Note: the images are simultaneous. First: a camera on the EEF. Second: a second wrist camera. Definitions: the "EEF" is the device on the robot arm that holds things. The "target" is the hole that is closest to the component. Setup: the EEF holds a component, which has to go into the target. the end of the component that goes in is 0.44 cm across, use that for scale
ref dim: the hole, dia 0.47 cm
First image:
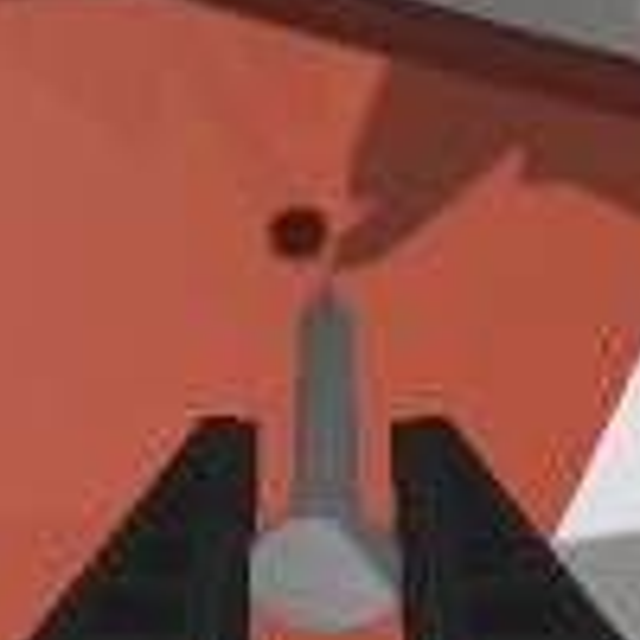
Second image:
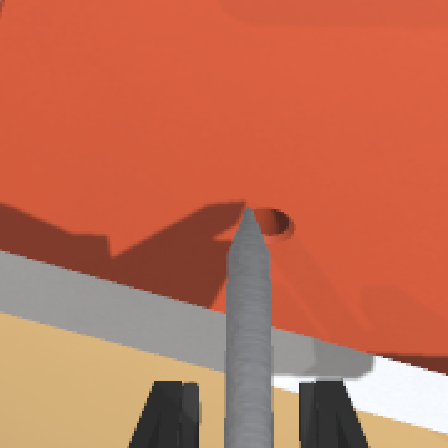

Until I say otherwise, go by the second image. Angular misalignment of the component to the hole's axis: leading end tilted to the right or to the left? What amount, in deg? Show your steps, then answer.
Leading end at (248, 208)
20 mm back along its center line: (248, 368)
If it were straight, that would be at (228, 368)
The difference has a component of 20.7 px to the right
At about 10.73 px/mm, that's 20.7 / 10.73 = 1.9 mm
Its rear end leans asin(1.9 / 20) = 5° that way, so its leading end points to the left
So: Left, 5°
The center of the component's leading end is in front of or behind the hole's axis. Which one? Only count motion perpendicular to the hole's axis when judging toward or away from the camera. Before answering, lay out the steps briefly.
The second image: leading end at (248, 208), hole at (267, 226)
The first image: leading end at (325, 283), hole at (301, 234)
Let g be the gap along the axis, d the offset away from the second image's camera, and s the offset to the right in the second image
s ≈ -2.2 mm
In the second image it looks -1.6 mm out along the axis: 0.75 g + 0.66 d + 0.01 s = -1.6
In the first image it looks 4.4 mm out along the axis: 0.46 g - 0.86 d - 0.22 s = 4.4
Solving: g = 1.3 mm, d = -3.9 mm
So: In front
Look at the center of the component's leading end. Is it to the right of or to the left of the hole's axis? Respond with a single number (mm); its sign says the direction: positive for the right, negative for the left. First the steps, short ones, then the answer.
Leading end at (248, 208), hole at (267, 226)
Gap along the axis ≈ 1.3 mm
Pushed straight in, it lands at (250, 200)
Its miss has a component of 20.5 px to the left
Scale that way ≈ 9.2 px/mm
Offset = 20.5 / 9.2 = 2.2 mm
So: -2.2
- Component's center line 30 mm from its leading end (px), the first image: (325, 492)
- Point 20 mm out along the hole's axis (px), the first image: (325, 356)
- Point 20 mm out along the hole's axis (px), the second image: (250, 382)
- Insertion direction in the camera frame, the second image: [0.10, -0.65, 0.75]
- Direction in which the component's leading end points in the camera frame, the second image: [0.00, -0.65, 0.76]
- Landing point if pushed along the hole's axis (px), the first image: (324, 275)
